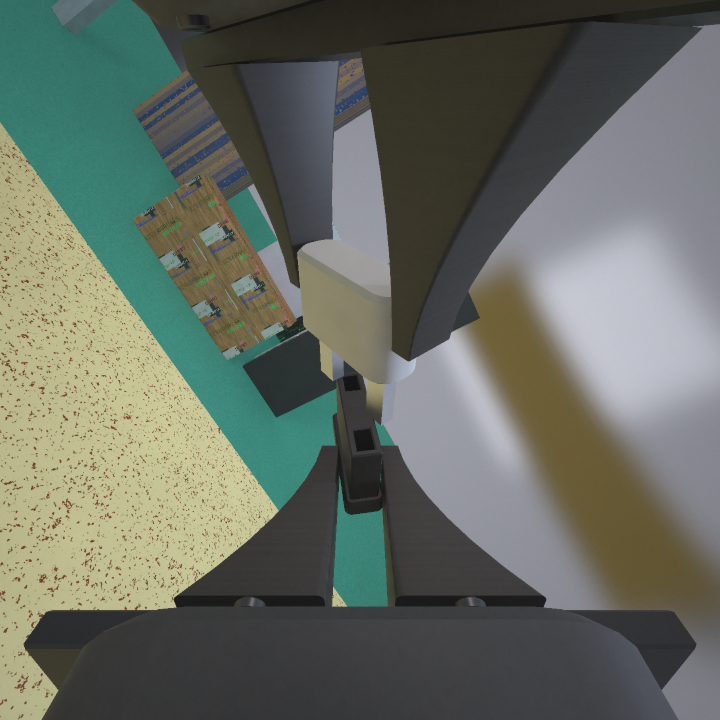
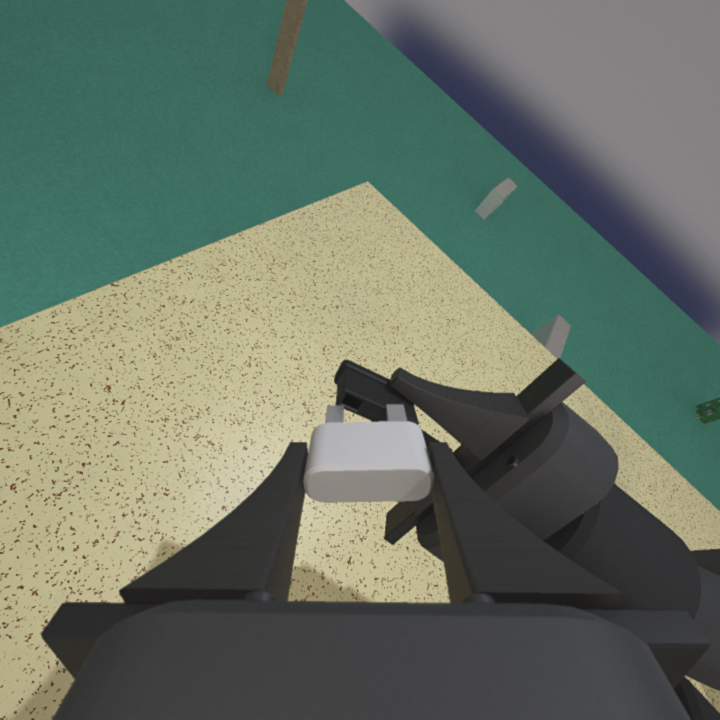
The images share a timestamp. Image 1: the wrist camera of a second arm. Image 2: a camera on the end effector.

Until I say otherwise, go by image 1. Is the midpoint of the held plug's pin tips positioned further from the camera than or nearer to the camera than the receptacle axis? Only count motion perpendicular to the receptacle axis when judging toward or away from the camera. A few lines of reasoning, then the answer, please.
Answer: Image 1: leading end at [354, 394], receptacle at [357, 408]
Image 2: leading end at [365, 408], receptacle at [377, 414]
Let g be the gap along the axis, d the offset away from image 1's camera, and s the offset to the right in image 1
s ≈ -0.9 mm
In image 1 it looks 3.9 mm out along the axis: 0.71 g + 0.7 d = 3.9
In image 2 it looks -2.5 mm out along the axis: 0.55 g - 0.58 d - 0.6 s = -2.5
Solving: g = 0.2 mm, d = 5.4 mm
Answer: further

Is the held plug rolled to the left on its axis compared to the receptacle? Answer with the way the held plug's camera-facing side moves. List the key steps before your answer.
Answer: Across its leading end, its midline runs from [348, 397] to [359, 391]
Matched to the receptacle, that would run from [347, 394] to [361, 393]
So it's rolled about 29° to the right
Answer: no
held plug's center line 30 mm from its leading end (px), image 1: [355, 301]
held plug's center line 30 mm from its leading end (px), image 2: [368, 463]
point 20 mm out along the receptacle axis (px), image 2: [381, 447]
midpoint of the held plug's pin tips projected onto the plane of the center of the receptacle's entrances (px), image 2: [365, 408]
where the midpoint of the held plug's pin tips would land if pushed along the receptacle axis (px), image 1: [354, 394]
